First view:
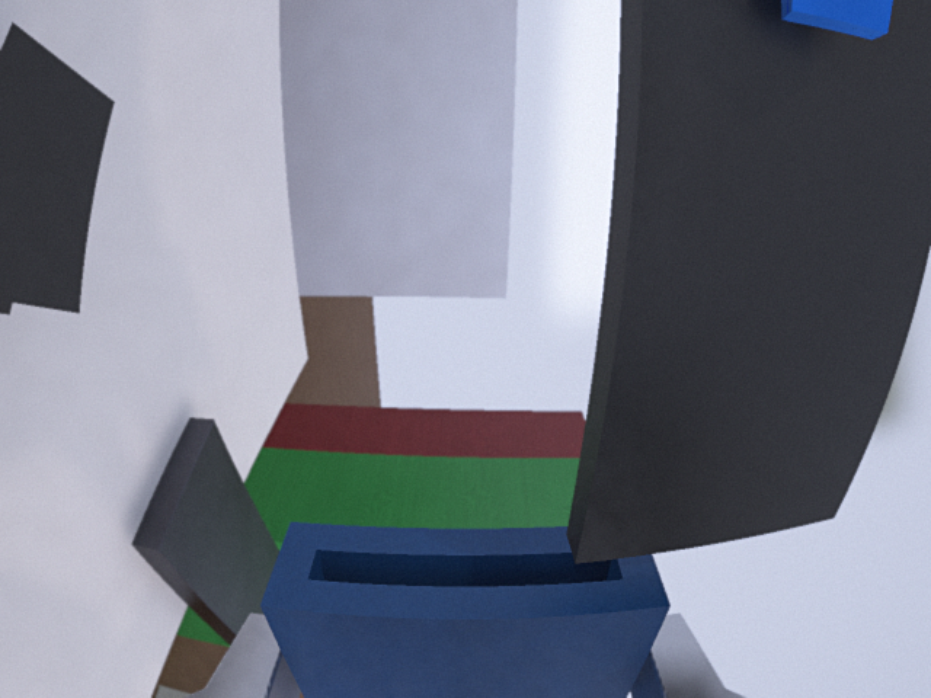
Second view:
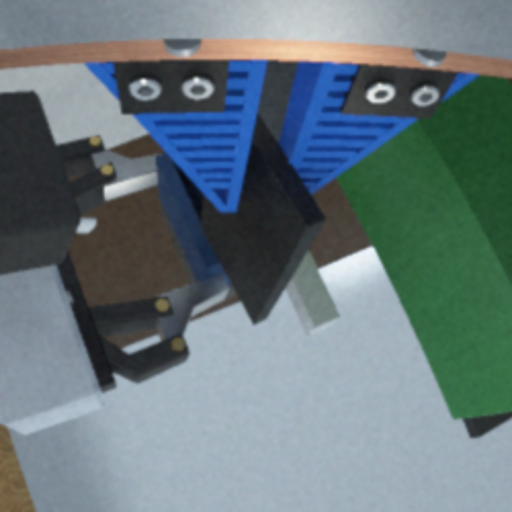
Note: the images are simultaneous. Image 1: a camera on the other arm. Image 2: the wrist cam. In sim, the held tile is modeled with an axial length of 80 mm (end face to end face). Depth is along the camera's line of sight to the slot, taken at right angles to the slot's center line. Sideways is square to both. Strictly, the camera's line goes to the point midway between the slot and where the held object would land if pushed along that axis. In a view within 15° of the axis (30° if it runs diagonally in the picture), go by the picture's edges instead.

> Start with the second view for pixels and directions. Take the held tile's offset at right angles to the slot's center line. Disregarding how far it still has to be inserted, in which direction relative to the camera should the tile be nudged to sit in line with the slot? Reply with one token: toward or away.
away

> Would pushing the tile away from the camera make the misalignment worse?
No

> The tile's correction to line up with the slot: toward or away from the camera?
Away

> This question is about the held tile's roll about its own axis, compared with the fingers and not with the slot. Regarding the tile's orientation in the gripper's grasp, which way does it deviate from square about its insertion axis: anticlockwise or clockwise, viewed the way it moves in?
Anticlockwise

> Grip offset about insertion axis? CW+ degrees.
-25°

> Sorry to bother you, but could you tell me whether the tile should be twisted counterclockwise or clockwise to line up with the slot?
Clockwise

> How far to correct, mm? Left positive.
15.0 mm
